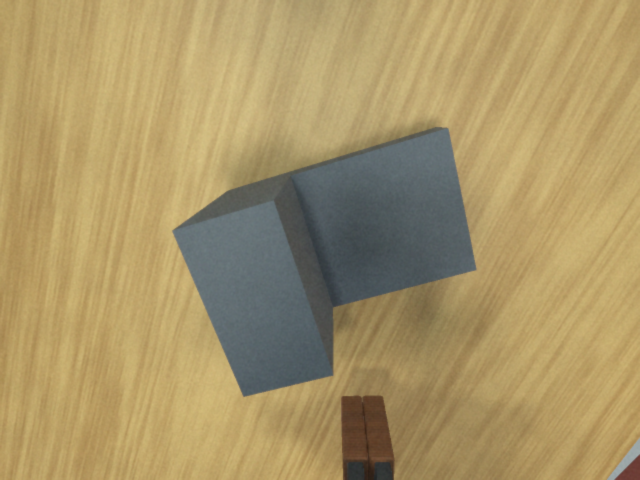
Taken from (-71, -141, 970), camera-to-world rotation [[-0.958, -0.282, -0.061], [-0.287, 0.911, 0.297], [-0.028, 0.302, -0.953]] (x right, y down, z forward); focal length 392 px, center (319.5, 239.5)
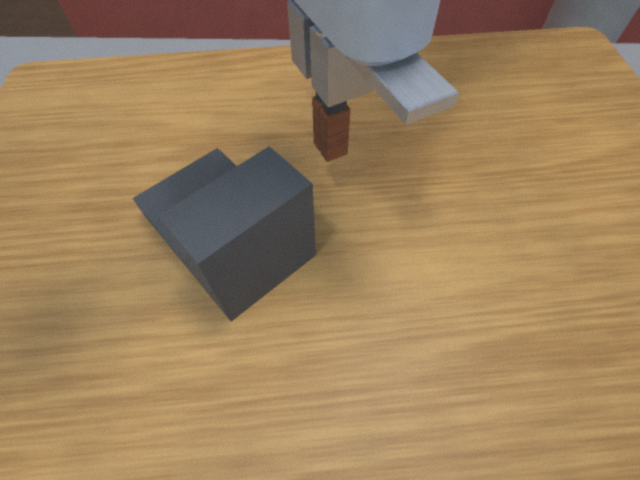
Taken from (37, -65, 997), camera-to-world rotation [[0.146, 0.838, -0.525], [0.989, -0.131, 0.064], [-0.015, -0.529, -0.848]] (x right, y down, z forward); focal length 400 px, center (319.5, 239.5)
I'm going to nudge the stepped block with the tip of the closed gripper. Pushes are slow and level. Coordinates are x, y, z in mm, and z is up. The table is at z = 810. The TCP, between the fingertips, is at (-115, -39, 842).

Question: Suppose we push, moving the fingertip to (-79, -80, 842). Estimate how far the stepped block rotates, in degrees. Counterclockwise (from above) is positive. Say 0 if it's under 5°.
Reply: -18

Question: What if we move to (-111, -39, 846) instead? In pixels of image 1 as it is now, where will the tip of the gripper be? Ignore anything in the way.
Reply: (351, 412)
